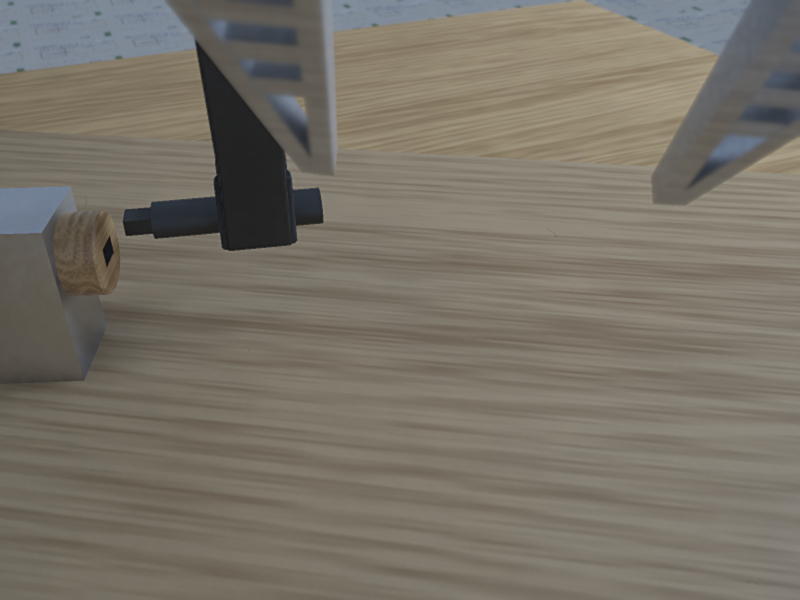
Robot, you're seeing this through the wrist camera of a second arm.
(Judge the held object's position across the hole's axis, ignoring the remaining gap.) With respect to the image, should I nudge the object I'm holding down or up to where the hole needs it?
down
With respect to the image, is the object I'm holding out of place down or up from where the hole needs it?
up
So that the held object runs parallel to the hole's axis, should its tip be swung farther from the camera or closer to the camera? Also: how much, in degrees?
7.2° farther
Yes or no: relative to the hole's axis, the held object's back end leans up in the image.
Yes
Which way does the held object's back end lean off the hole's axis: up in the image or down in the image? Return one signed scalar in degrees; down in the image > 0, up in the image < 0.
-3.5
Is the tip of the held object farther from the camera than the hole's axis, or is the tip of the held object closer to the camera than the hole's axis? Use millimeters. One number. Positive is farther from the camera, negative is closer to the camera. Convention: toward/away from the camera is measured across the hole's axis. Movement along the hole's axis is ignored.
10.5
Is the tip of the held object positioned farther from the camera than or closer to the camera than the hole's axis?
Farther
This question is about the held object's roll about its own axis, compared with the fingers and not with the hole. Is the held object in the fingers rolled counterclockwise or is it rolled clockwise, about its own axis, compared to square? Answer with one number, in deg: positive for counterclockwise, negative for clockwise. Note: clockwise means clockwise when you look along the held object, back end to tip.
10.9
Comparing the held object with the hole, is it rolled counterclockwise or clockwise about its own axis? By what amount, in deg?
0.4° counterclockwise
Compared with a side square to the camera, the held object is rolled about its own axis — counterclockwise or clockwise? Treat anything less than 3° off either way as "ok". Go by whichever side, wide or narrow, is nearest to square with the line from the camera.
Counterclockwise
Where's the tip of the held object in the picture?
(125, 222)
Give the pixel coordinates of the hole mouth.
(108, 251)
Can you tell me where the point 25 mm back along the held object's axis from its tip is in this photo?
(217, 214)
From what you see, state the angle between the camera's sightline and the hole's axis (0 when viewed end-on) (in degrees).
72.8
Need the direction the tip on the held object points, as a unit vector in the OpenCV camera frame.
[-0.98, 0.11, -0.16]
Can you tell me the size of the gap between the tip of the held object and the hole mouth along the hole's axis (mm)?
1.8
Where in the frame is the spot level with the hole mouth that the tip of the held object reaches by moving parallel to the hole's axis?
(118, 223)
